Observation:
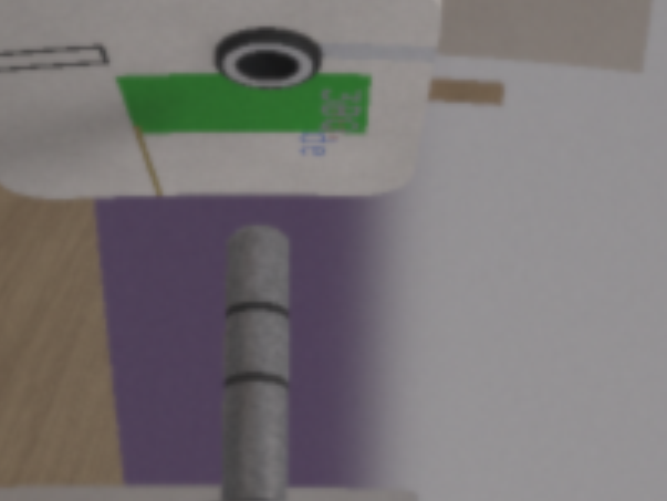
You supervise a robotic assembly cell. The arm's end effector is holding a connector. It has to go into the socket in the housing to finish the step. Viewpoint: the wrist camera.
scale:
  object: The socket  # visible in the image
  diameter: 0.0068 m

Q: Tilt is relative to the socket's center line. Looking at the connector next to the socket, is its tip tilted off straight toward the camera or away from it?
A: Its tip is tilted off away from the camera.

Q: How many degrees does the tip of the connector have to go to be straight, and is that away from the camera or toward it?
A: 4.5°, toward the camera

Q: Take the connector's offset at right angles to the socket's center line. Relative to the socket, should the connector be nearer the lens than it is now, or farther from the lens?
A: Nearer
